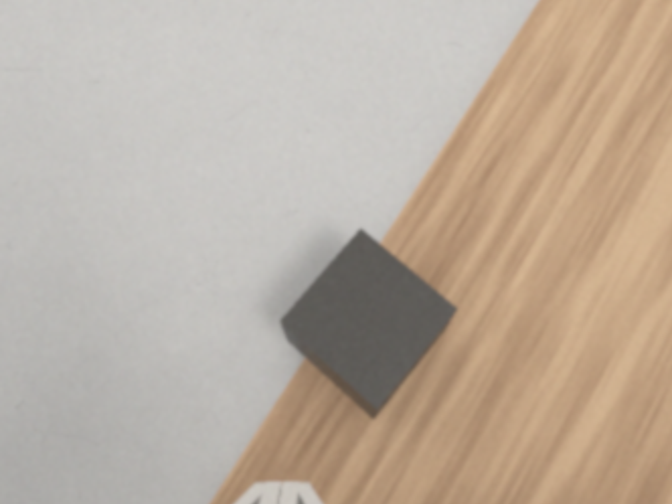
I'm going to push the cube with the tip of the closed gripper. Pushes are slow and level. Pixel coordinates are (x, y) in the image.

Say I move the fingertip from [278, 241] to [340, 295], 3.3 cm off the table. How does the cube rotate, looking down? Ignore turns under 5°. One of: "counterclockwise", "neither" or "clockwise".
neither
